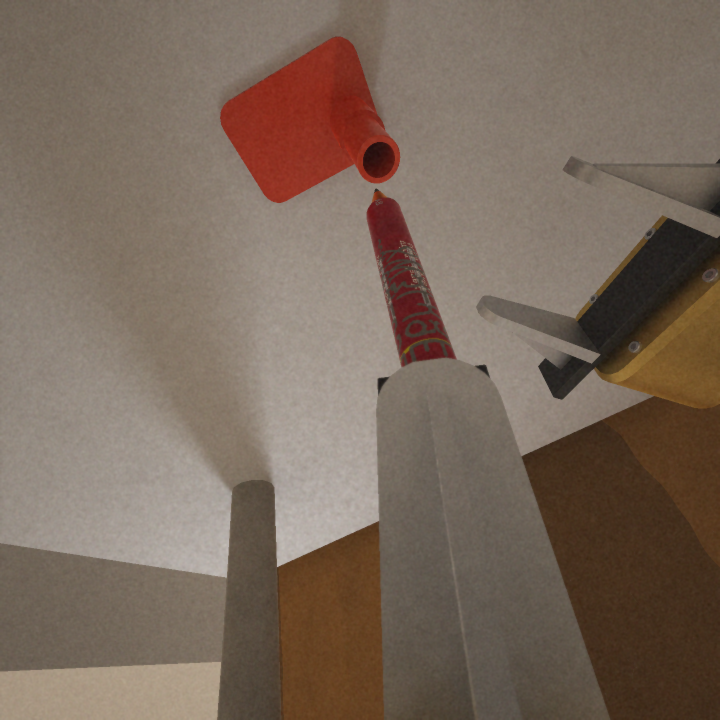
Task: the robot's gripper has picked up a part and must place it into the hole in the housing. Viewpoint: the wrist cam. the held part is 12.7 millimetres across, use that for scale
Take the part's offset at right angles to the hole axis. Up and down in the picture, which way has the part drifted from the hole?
Down
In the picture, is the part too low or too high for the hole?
It's too low in the picture.
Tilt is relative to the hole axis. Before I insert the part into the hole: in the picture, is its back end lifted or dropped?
Dropped
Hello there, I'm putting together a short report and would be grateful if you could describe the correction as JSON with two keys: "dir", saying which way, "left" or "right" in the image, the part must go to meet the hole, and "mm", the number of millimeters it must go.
{"dir": "right", "mm": 3}
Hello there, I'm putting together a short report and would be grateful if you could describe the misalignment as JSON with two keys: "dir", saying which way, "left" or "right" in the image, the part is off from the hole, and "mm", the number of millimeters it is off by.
{"dir": "left", "mm": 3}
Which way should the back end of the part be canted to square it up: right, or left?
It should be canted right.
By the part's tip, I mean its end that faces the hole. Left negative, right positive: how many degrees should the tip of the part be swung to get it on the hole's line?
-5°
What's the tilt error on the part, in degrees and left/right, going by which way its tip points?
5° right
